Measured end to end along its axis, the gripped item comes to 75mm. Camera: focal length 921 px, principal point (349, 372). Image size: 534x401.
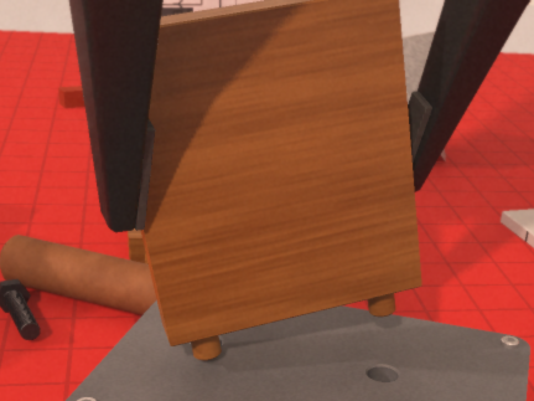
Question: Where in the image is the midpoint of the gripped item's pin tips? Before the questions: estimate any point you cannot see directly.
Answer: (297, 333)
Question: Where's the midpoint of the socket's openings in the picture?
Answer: (293, 356)
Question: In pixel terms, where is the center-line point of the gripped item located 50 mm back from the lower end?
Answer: (265, 129)
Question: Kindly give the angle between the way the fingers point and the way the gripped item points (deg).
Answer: 28 degrees
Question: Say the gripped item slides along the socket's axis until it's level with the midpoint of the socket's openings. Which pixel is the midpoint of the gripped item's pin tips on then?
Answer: (296, 351)
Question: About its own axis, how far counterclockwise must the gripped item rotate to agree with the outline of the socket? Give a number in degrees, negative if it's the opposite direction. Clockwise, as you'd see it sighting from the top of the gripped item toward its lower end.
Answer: -30
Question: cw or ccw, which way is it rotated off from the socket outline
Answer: ccw
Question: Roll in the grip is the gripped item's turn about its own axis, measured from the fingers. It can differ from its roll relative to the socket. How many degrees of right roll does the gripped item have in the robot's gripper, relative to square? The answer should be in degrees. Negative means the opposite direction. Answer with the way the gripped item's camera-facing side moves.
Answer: -13
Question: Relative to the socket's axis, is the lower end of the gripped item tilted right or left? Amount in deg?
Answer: right, 11 degrees
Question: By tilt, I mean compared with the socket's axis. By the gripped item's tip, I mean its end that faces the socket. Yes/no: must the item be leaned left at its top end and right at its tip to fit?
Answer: no
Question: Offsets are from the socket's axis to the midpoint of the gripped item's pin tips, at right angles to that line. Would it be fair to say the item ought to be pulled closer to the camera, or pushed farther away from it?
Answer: pulled
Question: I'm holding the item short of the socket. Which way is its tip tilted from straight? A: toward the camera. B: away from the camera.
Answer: A
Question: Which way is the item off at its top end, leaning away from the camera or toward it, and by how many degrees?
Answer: Away from the camera, 2°
